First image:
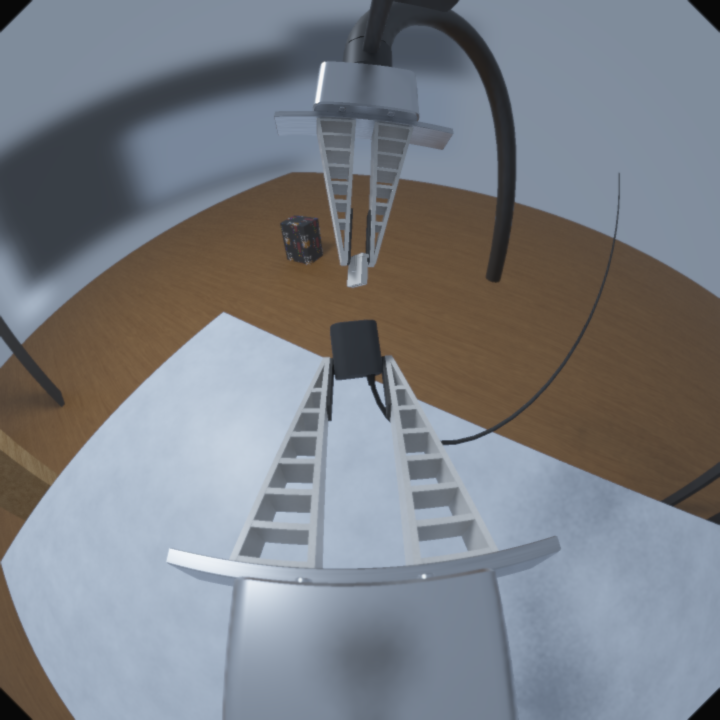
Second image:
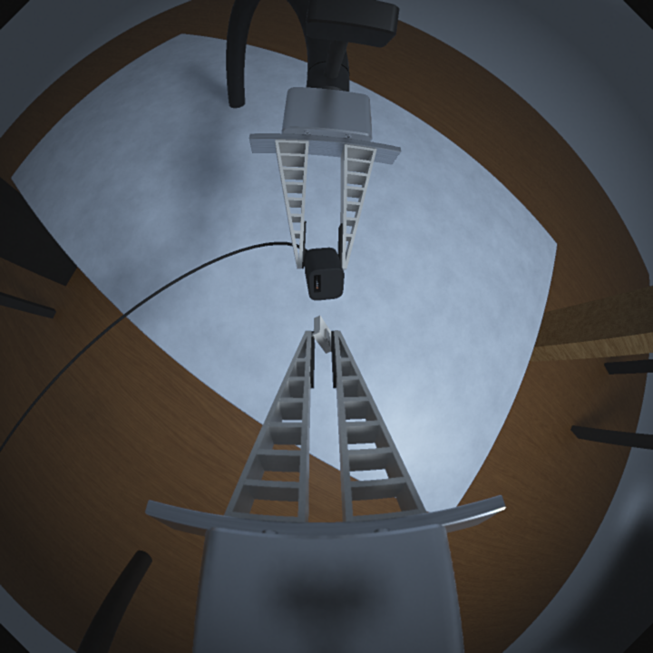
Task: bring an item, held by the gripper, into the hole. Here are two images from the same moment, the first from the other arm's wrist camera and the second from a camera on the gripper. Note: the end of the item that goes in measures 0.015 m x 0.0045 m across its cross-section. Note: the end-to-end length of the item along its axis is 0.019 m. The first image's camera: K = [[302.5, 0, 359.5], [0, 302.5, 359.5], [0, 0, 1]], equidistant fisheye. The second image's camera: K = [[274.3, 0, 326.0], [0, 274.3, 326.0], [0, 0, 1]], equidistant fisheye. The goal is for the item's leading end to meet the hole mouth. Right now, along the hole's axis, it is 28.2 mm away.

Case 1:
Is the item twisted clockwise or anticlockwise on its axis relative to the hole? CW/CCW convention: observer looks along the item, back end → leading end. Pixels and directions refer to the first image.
Anticlockwise
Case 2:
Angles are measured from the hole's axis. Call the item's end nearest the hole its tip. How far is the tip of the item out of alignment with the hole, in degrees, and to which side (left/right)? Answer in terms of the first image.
10 degrees, left
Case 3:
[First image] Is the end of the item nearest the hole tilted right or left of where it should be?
left
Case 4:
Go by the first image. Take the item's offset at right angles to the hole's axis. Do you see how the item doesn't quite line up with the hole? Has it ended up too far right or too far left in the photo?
It's ended up too far left.
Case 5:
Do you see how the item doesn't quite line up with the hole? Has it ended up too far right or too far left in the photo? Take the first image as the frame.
It's ended up too far left.
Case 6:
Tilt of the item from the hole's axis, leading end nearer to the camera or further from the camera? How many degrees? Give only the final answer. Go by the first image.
Further, 10°
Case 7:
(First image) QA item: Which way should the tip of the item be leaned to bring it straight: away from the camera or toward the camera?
The tip should be leaned 10° toward the camera.
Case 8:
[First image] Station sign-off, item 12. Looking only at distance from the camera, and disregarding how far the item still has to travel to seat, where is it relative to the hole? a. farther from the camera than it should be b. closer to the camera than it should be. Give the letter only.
a
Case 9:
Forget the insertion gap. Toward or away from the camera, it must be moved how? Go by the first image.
Toward the camera
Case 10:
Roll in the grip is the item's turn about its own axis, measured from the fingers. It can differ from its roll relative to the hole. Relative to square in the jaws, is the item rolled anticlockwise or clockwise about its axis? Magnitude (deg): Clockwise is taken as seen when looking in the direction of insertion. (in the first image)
Anticlockwise, 28°
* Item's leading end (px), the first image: (357, 285)
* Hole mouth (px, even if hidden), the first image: (363, 324)
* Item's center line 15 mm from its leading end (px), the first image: (357, 262)
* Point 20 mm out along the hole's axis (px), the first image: (359, 291)
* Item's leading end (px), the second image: (322, 324)
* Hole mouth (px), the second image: (317, 283)
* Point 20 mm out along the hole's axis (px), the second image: (321, 303)
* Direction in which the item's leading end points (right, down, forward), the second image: [-0.02, -0.60, 0.80]
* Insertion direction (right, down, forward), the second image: [-0.16, -0.73, 0.66]
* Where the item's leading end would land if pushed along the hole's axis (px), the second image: (316, 296)
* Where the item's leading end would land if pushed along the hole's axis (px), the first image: (362, 329)
